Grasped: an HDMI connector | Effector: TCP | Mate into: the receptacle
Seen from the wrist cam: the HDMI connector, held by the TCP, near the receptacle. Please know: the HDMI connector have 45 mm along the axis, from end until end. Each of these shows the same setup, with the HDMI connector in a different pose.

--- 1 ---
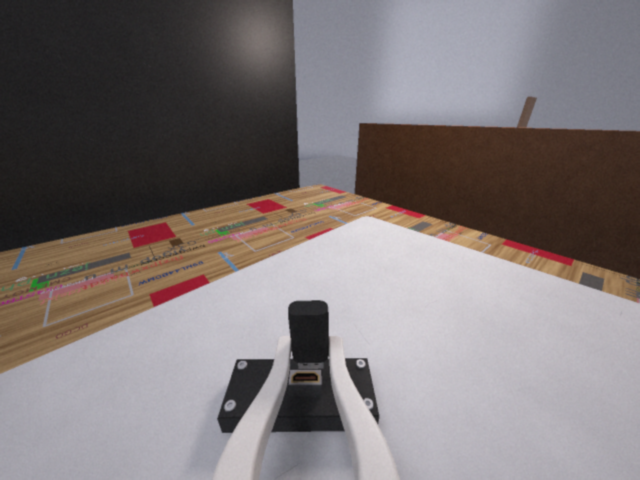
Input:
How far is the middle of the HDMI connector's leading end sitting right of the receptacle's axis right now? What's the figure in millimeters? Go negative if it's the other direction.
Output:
3.5
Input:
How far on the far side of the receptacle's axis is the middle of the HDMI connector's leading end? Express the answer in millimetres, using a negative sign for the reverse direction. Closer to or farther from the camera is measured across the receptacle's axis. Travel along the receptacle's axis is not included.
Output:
2.5
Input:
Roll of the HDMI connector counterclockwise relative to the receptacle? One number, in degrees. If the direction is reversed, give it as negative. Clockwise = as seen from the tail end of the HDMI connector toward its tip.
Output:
0
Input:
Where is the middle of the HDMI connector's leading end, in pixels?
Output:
(311, 365)
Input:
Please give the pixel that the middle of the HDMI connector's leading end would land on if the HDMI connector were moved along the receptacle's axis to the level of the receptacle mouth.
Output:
(311, 372)

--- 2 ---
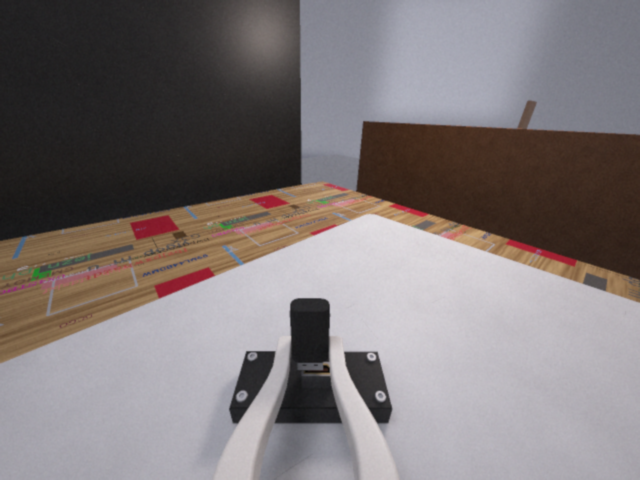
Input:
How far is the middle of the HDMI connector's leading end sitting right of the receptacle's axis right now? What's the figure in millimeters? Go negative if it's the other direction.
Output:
-4.3
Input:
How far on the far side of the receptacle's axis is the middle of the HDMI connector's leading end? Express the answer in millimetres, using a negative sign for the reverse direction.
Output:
0.2
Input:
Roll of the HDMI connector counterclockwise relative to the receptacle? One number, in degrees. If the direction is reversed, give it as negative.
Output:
0
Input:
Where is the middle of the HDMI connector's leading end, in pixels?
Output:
(310, 366)
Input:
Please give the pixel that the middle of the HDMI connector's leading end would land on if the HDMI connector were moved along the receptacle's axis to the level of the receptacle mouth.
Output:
(310, 368)

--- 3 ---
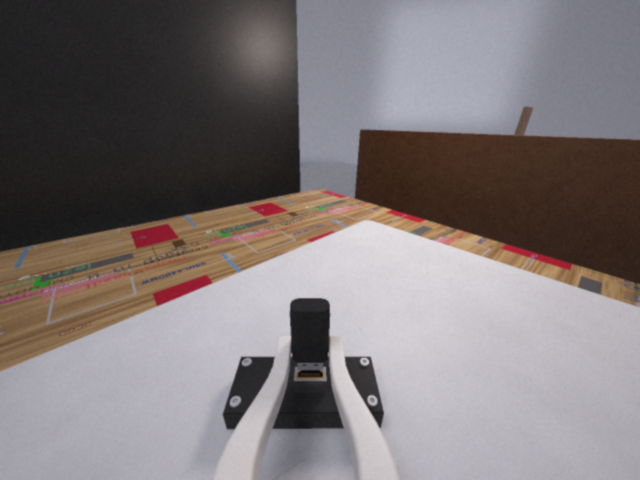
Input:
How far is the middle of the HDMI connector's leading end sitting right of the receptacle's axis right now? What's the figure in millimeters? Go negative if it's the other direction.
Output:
0.0
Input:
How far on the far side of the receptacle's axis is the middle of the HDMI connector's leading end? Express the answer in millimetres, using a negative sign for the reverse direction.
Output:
0.0
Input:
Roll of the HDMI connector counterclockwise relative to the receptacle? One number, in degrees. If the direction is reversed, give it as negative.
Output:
0
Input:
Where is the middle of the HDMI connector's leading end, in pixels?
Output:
(310, 366)
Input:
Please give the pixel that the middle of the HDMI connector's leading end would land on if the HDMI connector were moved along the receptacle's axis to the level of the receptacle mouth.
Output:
(310, 373)

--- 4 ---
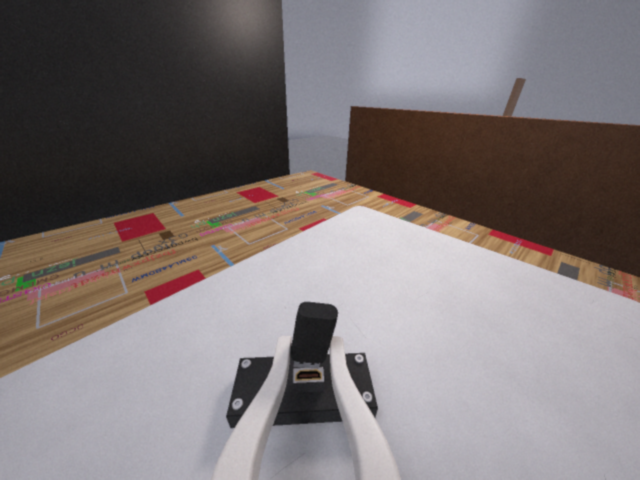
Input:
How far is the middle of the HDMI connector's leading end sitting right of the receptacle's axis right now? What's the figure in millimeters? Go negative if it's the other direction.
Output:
-1.4
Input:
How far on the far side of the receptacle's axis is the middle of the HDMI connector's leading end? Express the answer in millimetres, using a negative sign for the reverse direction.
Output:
-1.0
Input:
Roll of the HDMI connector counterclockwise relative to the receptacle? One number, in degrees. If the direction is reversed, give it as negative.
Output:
-3
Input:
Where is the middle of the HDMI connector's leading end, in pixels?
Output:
(306, 364)
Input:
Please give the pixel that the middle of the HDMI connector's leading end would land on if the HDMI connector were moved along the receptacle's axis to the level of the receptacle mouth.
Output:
(306, 376)

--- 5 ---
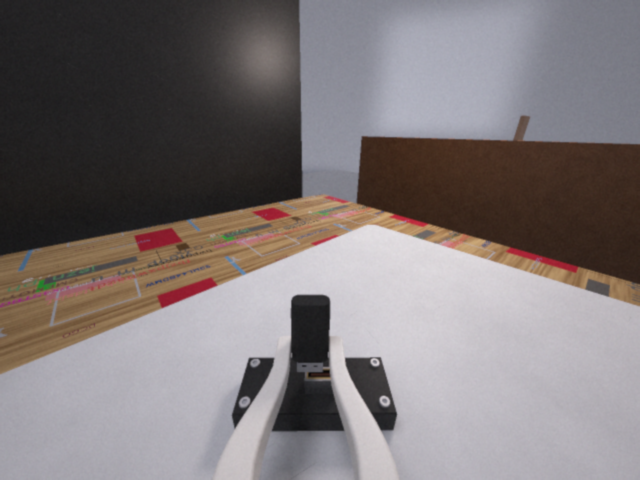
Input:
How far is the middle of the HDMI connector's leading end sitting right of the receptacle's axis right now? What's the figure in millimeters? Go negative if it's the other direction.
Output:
-6.2
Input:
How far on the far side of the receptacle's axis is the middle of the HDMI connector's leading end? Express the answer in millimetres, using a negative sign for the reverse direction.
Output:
0.0
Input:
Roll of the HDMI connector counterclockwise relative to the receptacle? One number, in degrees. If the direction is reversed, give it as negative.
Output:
0
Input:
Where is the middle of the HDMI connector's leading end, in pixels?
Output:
(309, 368)
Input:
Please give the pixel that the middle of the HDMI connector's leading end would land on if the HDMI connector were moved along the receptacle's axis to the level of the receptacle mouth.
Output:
(309, 373)

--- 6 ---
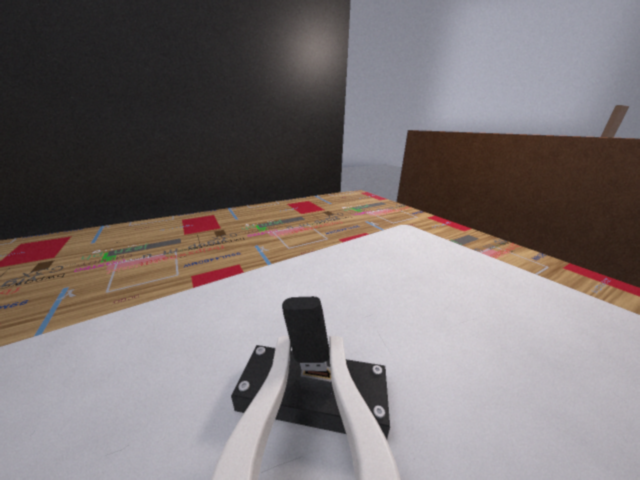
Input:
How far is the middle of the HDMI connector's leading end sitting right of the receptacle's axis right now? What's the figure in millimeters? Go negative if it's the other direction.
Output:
-1.8
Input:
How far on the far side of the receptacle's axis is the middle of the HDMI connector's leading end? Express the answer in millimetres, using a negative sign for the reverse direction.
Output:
-0.1
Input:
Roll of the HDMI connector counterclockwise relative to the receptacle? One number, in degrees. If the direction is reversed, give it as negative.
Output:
3
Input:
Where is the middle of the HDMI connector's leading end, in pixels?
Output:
(314, 367)
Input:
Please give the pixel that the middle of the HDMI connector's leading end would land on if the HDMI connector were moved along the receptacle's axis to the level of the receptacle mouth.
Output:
(314, 372)

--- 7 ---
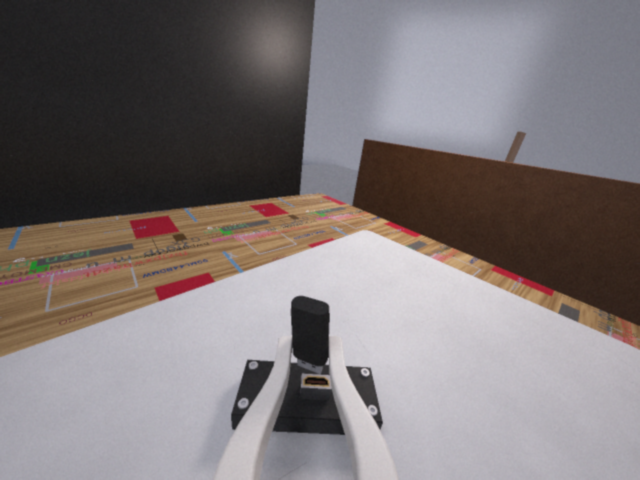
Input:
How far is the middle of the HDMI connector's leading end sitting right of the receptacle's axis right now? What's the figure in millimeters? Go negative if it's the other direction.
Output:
-4.8
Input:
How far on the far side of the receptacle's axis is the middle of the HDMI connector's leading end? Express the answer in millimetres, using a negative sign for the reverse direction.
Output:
-3.6
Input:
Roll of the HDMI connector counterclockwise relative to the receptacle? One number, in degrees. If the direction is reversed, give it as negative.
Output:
-23
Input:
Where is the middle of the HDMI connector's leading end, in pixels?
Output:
(310, 366)
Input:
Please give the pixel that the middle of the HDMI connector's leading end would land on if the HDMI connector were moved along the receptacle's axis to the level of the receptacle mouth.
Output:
(307, 385)

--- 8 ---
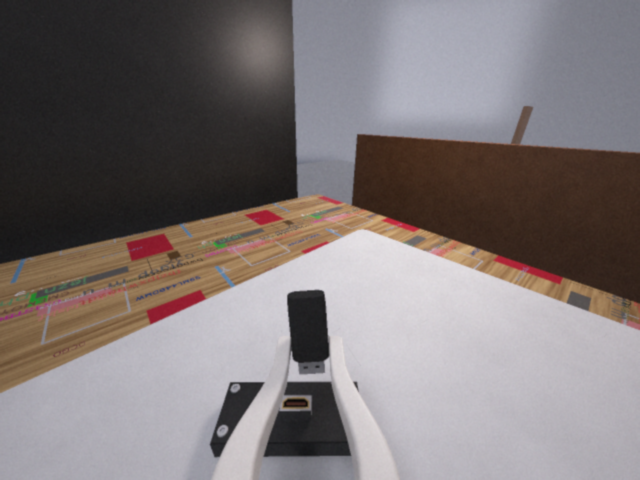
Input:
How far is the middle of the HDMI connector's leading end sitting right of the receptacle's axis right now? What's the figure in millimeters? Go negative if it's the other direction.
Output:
9.7
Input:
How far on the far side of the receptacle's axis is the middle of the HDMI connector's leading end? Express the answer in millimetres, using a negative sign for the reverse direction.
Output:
0.4
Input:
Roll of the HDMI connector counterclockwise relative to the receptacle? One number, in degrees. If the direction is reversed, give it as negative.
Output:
0
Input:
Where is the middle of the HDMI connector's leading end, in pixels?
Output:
(312, 371)
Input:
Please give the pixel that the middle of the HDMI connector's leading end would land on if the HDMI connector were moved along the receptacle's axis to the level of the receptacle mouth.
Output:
(312, 400)
